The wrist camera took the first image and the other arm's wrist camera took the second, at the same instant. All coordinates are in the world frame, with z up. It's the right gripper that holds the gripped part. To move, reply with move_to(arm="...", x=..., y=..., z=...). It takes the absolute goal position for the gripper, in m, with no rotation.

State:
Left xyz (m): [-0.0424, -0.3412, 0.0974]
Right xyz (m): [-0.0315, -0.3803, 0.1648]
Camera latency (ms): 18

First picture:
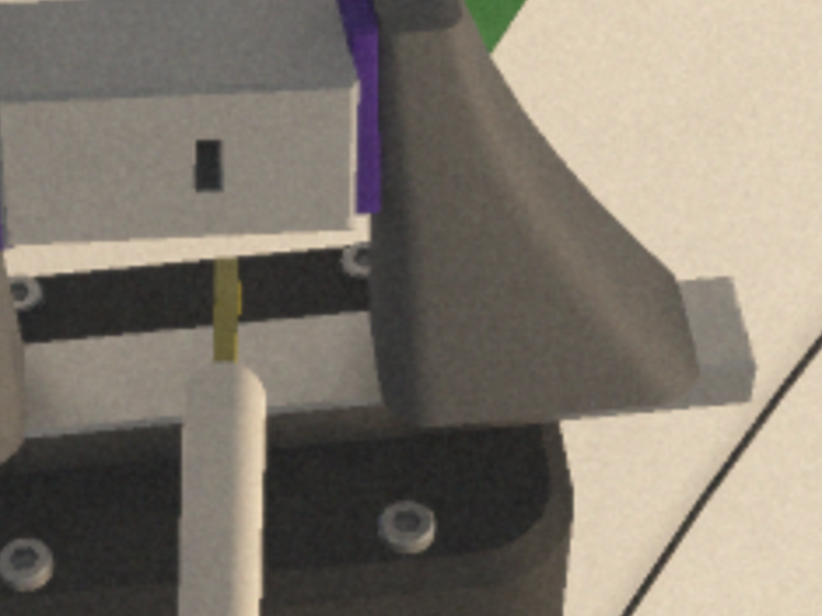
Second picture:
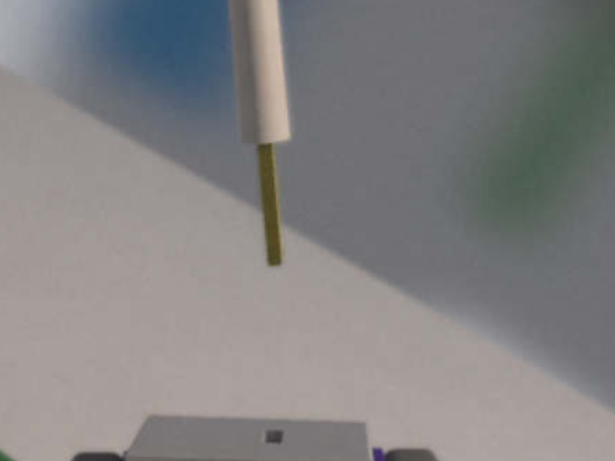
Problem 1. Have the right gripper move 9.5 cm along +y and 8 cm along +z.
move_to(arm="right", x=-0.0315, y=-0.2853, z=0.2448)
